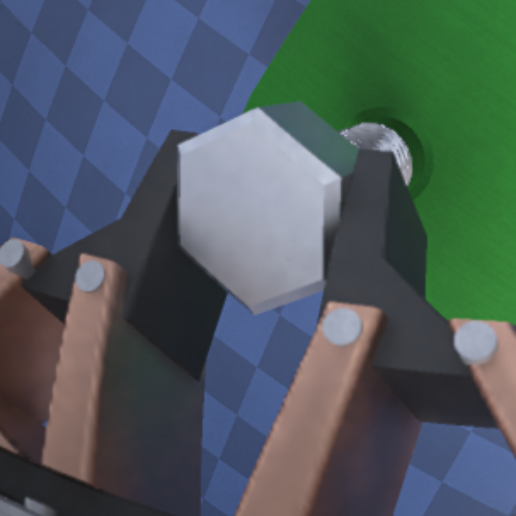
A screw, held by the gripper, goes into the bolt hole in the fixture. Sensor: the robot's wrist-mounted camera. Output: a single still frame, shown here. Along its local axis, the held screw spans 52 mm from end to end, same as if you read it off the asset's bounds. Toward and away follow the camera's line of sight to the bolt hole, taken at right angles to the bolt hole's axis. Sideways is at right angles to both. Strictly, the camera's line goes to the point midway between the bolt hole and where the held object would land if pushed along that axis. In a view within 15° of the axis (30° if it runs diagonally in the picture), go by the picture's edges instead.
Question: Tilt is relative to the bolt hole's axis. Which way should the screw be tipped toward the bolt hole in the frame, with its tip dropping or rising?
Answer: rising
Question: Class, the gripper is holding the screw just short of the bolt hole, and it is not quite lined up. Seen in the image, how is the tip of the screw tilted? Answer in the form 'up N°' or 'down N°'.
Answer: down 2°
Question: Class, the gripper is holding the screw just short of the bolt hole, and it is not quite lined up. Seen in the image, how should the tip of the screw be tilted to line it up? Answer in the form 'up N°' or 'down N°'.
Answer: up 2°
